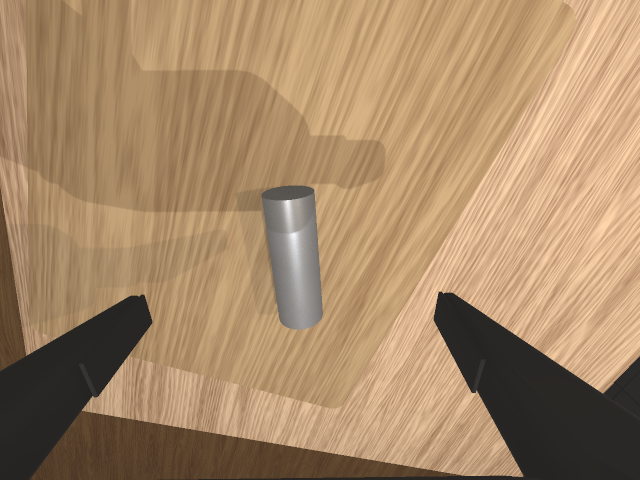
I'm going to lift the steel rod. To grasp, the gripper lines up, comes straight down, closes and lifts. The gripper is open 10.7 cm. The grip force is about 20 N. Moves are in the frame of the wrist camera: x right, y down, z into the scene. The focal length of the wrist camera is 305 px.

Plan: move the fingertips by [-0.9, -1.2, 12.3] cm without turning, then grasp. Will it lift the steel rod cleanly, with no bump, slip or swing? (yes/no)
yes
